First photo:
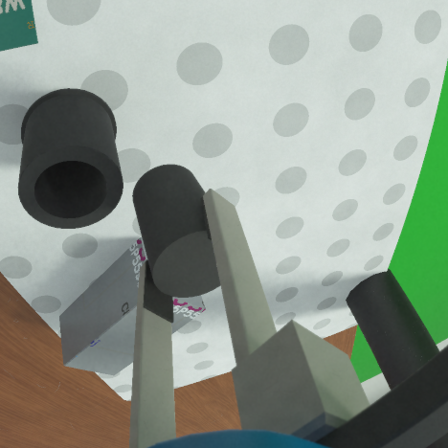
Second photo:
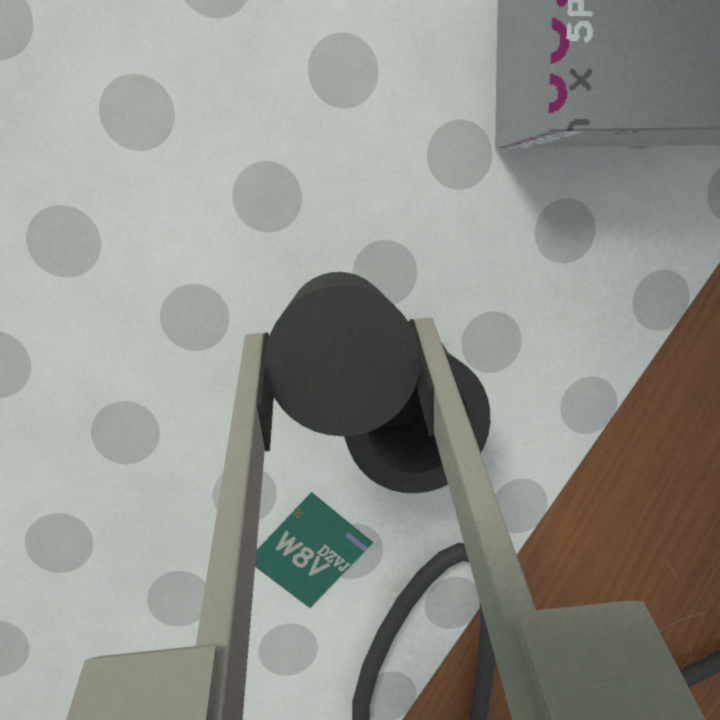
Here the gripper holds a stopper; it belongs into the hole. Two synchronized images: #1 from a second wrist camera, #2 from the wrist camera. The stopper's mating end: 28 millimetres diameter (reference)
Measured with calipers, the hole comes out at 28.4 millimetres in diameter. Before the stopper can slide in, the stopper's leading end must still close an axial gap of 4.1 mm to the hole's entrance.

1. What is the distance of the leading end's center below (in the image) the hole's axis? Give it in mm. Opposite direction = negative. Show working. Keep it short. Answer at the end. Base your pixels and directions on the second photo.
Leading end at (338, 323), hole at (419, 424)
Gap along the axis ≈ 4.1 mm
Pushed straight in, it lands at (337, 321)
Its miss has a component of 105.4 px up in the image
Scale that way ≈ 3.66 px/mm
Offset = 105.4 / 3.66 = 28.8 mm
Final answer: -28.8

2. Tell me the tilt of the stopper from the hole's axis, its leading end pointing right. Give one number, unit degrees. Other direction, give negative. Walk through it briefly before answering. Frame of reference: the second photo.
Leading end at (338, 323)
30 mm back along its center line: (341, 350)
If it were straight, that would be at (354, 346)
The difference has a component of 13.3 px left
At about 4.79 px/mm, that's 13.3 / 4.79 = 2.8 mm
Its tail end leans asin(2.8 / 30) = 5° that way, so its leading end points right
Final answer: 5

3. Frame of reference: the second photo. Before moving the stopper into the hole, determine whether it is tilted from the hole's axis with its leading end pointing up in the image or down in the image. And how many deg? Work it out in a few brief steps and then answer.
Leading end at (338, 323)
30 mm back along its center line: (341, 350)
If it were straight, that would be at (354, 346)
The difference has a component of 3.8 px down in the image
At about 4.73 px/mm, that's 3.8 / 4.73 = 0.8 mm
Its tail end leans asin(0.8 / 30) = 2° that way, so its leading end points up in the image
Final answer: Up, 2°

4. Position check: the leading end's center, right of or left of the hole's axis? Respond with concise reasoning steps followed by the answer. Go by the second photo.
Leading end at (338, 323), hole at (419, 424)
Gap along the axis ≈ 4.1 mm
Pushed straight in, it lands at (337, 321)
Its miss has a component of 82.5 px left
Scale that way ≈ 3.71 px/mm
Offset = 82.5 / 3.71 = 22.2 mm
Final answer: Left
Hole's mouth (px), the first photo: (70, 191)
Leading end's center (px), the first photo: (165, 193)
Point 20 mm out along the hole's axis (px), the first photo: (73, 227)
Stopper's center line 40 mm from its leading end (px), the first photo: (197, 264)
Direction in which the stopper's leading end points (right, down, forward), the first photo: [-0.31, -0.66, 0.68]
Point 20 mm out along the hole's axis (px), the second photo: (437, 449)
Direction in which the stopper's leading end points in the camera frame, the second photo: [-0.05, -0.24, 0.97]
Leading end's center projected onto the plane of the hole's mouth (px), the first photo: (163, 186)
